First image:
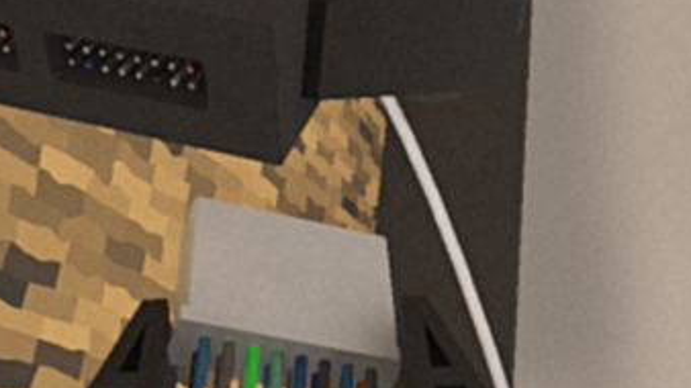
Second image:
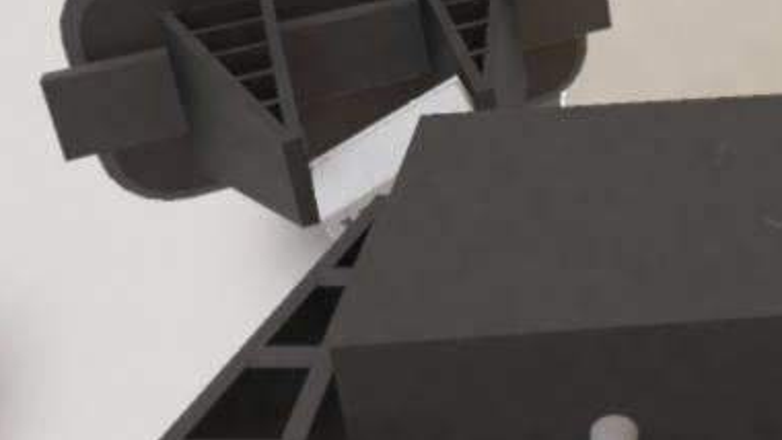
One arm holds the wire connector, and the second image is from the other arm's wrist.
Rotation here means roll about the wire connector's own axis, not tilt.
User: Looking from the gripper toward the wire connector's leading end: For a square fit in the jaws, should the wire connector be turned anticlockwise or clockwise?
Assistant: anticlockwise
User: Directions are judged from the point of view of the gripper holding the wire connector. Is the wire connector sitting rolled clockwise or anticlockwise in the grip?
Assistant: clockwise
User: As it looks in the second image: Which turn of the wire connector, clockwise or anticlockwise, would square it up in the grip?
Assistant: clockwise
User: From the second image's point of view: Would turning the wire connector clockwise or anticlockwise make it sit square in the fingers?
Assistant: clockwise
